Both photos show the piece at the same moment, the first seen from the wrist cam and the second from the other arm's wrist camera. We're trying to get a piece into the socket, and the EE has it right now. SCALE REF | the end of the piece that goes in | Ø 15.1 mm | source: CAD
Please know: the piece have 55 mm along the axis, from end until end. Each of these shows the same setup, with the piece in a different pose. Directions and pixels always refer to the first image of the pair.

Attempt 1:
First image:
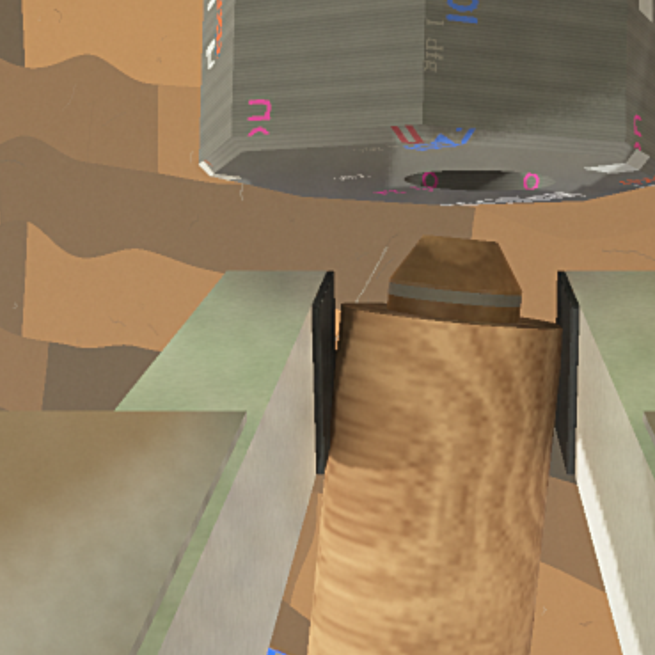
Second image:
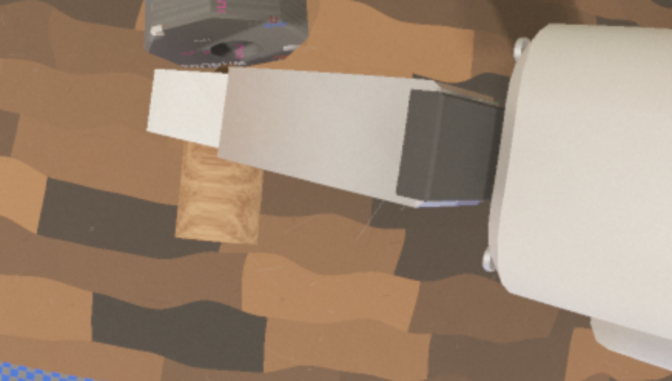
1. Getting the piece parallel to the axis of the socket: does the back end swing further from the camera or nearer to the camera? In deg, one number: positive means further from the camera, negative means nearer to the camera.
-5
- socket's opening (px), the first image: (479, 181)
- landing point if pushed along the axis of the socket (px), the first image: (461, 180)

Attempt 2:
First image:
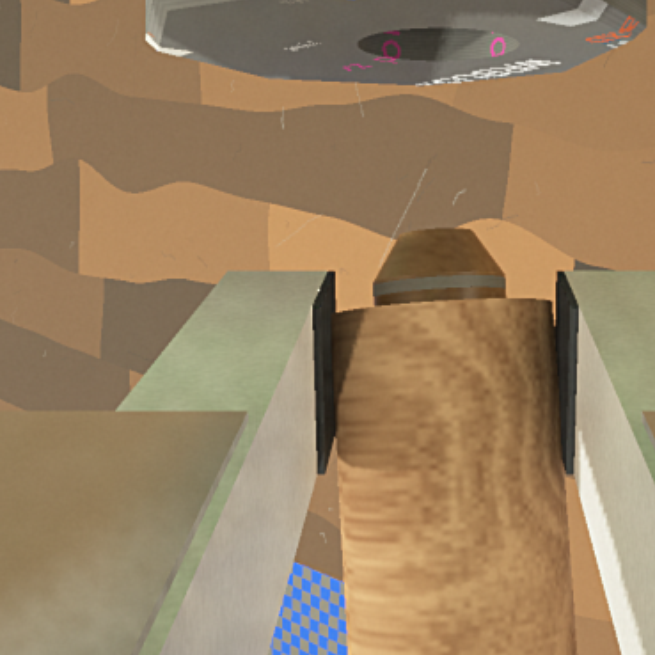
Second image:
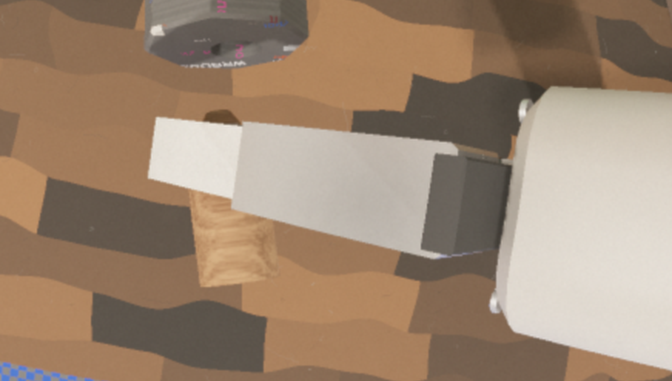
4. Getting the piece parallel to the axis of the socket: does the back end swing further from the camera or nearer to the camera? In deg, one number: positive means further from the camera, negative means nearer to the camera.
+5
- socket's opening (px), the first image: (438, 45)
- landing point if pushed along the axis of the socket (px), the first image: (435, 62)

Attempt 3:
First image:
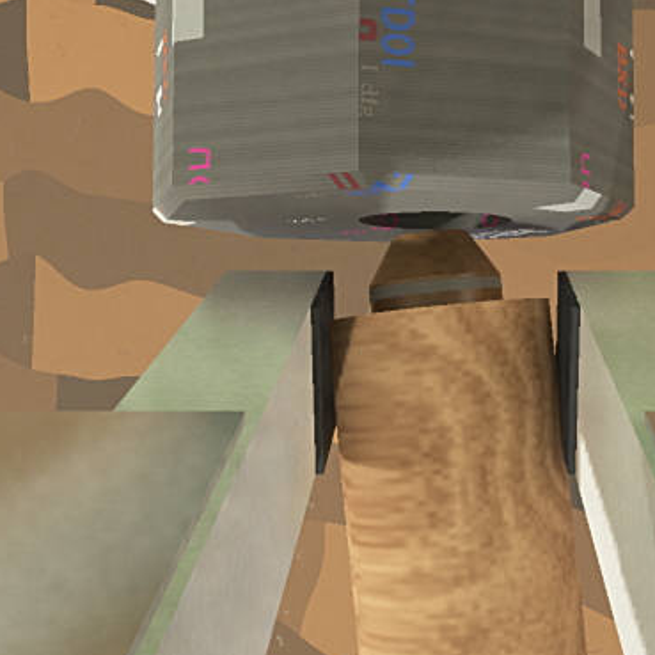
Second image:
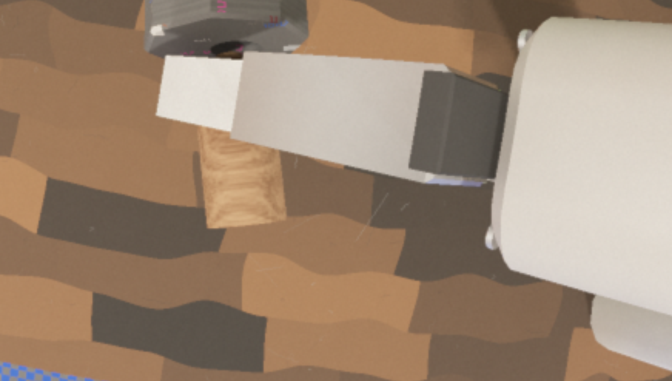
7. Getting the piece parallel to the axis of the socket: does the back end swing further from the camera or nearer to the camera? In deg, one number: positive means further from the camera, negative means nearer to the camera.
0
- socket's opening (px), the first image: (435, 221)
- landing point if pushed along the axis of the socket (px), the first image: (429, 224)

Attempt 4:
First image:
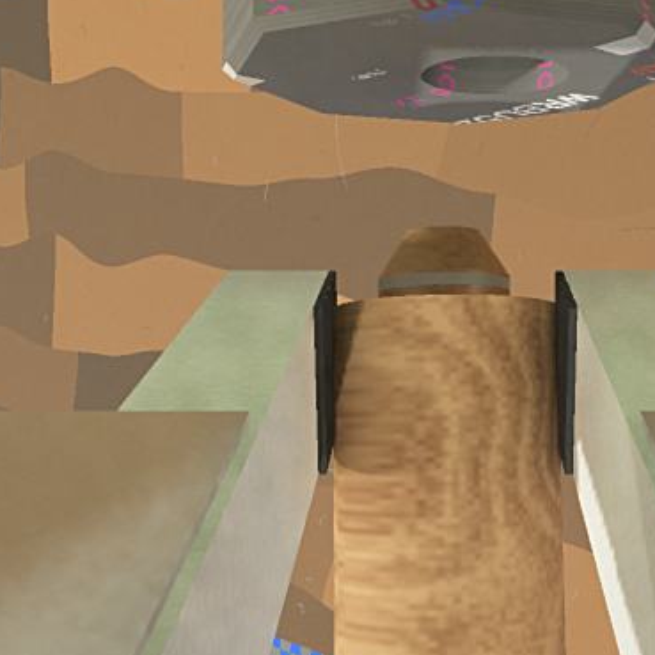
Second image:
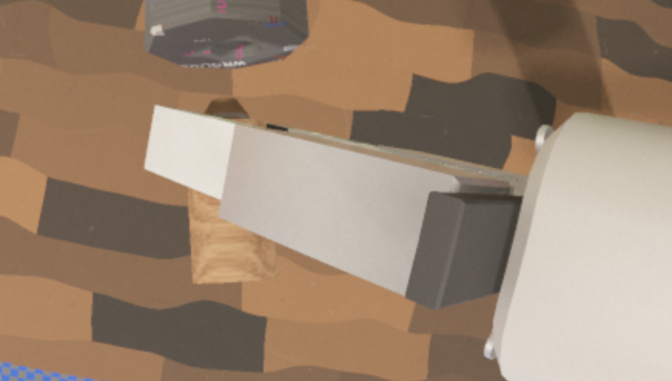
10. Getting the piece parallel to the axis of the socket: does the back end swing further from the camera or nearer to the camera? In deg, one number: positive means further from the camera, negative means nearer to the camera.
+2
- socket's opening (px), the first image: (494, 76)
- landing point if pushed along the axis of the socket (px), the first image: (442, 75)
